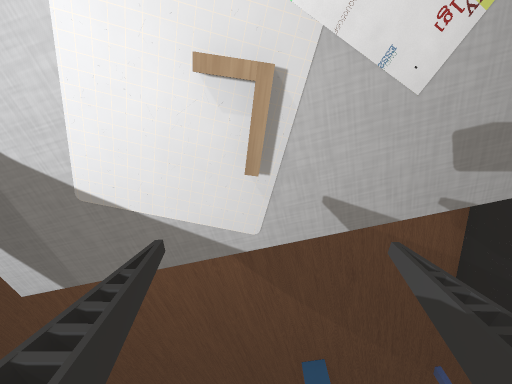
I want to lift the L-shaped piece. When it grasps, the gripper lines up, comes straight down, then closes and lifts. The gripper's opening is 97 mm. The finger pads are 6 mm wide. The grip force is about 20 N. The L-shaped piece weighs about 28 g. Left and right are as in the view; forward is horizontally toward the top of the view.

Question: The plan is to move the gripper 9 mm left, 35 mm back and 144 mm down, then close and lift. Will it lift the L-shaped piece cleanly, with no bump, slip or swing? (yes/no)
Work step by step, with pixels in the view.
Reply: Open fingertips: [210, 183] and [300, 184]
Their height above the table: 13 mm
Way in: clear.
Between the pads: nothing. They close 8 mm to the side of it.
Answer: no

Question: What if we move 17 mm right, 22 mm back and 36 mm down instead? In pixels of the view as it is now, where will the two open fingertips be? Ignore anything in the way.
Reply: [219, 236] and [375, 237]

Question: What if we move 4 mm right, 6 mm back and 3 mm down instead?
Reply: [177, 250] and [390, 252]
